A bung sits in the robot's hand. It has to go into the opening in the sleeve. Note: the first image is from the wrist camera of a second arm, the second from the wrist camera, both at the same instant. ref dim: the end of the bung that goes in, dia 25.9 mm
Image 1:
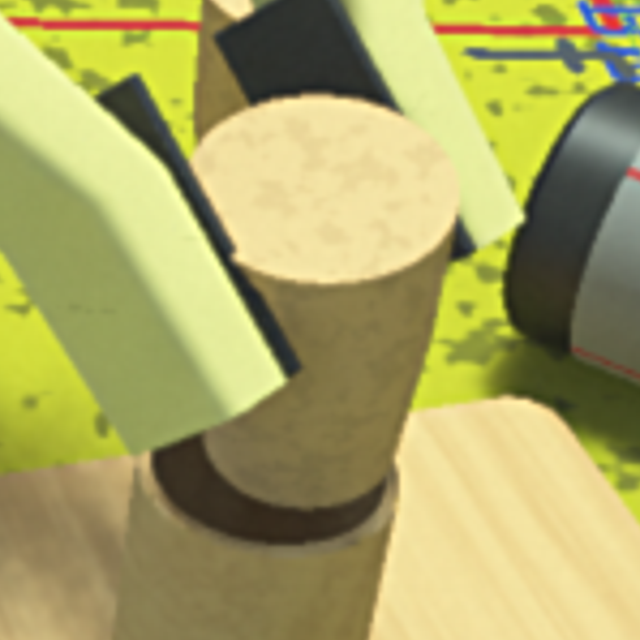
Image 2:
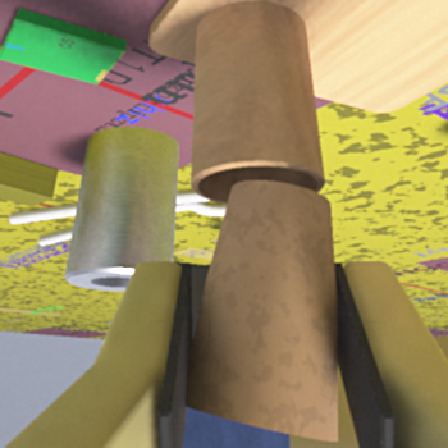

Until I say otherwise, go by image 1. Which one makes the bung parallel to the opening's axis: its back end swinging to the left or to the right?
Right
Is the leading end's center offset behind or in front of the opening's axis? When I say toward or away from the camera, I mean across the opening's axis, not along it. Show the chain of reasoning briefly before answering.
Image 1: leading end at (300, 434), opening at (267, 465)
Image 2: leading end at (280, 197), opening at (257, 187)
Let g be the gap along the axis, d the offset away from image 1's camera, and s the offset to the right in image 1
s ≈ 3.0 mm
In image 1 it looks 4.1 mm out along the axis: 0.77 g + 0.64 d = 4.1
In image 2 it looks 2.2 mm out along the axis: 0.95 g - 0.15 d + 0.26 s = 2.2
Solving: g = 2.1 mm, d = 3.9 mm
Answer: Behind
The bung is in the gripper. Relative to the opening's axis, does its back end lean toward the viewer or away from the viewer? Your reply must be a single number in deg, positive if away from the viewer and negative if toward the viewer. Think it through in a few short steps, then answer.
Leading end at (300, 434)
30 mm back along its center line: (316, 242)
If it were straight, that would be at (340, 214)
The difference has a component of 27.2 px toward the viewer
At about 5.44 px/mm, that's 27.2 / 5.44 = 5.0 mm
Its back end leans asin(5.0 / 30) = 10° that way, so its leading end points away from the viewer
Answer: -10
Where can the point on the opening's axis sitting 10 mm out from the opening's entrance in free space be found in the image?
(279, 396)
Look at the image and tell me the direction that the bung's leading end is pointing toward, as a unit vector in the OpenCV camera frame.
[0.07, 0.67, 0.74]
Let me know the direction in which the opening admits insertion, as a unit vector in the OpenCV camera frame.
[-0.03, 0.78, 0.63]
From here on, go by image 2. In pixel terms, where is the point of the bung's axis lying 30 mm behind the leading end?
(262, 366)
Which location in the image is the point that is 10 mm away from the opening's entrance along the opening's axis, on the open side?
(259, 236)
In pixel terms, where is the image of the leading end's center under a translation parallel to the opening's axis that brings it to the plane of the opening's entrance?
(279, 187)
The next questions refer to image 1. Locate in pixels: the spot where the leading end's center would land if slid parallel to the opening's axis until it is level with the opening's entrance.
(298, 448)
